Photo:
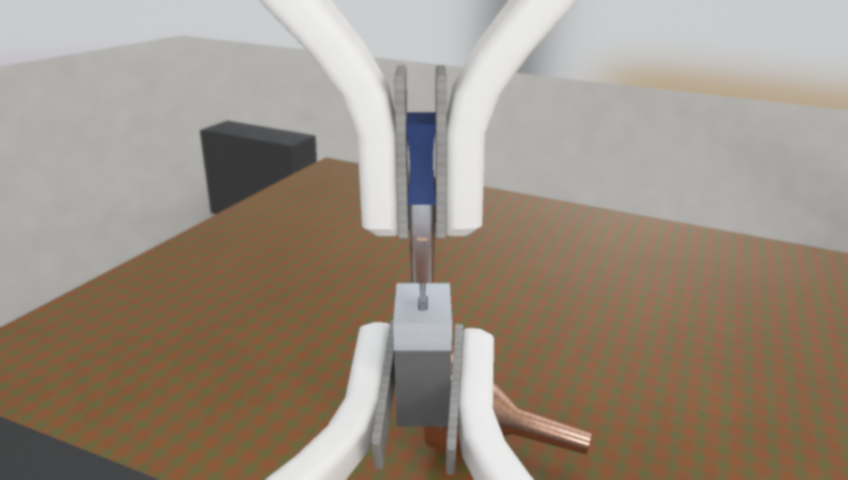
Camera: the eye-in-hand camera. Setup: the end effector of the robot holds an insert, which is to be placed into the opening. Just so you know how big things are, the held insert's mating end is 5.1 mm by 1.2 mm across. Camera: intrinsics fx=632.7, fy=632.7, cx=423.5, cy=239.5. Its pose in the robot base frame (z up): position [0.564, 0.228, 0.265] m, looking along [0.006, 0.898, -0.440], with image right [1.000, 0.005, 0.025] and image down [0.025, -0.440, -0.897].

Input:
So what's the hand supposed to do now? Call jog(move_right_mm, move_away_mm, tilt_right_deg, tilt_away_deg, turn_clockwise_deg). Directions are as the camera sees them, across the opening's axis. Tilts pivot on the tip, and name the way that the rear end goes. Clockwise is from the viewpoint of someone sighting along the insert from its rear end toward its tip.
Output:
jog(0.0, 0.0, 0, 0, 0)

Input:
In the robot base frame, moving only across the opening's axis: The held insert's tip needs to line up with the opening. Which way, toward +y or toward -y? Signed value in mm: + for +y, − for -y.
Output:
0.0

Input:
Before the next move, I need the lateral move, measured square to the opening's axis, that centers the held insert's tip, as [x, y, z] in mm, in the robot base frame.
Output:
[0.0, 0.0, 0.0]

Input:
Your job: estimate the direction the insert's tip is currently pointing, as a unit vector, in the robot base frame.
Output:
[0.03, 0.00, -1.00]

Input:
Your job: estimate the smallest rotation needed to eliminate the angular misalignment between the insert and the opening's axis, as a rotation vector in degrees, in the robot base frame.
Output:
[0, 0, 0]
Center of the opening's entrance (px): (422, 302)
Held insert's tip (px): (422, 297)
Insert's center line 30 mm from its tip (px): (421, 140)
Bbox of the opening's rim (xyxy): [417, 294, 427, 310]
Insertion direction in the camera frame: [0.01, 0.90, 0.44]
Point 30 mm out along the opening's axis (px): (421, 146)
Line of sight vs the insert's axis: 58.9 degrees
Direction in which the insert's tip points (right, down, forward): [0.01, 0.90, 0.44]
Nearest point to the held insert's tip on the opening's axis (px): (422, 297)
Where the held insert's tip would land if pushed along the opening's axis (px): (422, 302)
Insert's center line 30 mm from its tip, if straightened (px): (421, 140)
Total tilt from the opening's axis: 0.0 degrees
